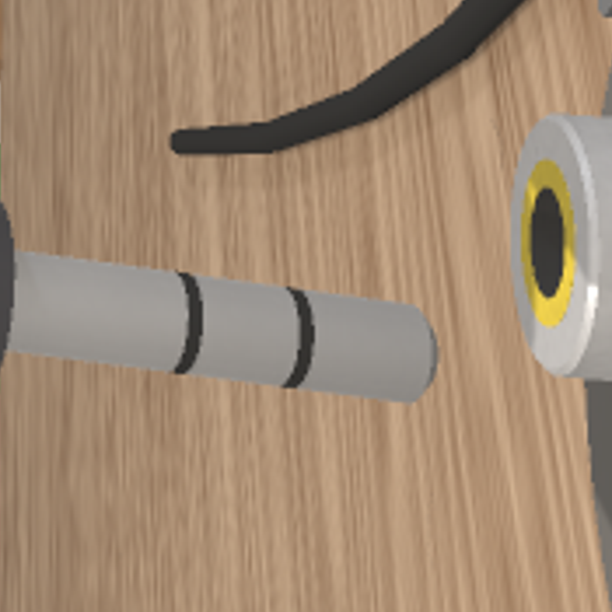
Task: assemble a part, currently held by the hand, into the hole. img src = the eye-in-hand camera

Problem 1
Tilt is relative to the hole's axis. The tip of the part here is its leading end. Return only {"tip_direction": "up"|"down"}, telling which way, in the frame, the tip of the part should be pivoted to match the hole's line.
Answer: {"tip_direction": "up"}

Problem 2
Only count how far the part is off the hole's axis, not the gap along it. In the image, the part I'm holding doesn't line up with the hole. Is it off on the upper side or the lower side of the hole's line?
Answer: lower

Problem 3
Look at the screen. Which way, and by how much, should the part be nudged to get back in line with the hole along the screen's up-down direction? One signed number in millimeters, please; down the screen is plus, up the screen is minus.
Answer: -7.7 mm

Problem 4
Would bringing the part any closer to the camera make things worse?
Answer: No

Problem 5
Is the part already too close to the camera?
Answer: No

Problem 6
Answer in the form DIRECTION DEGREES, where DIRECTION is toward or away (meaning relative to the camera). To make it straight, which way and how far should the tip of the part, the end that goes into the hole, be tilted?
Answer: toward 13

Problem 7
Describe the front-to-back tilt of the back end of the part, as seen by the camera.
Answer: Leaning toward the camera

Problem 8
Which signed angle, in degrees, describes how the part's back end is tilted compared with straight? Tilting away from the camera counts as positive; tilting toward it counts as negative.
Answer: -13°
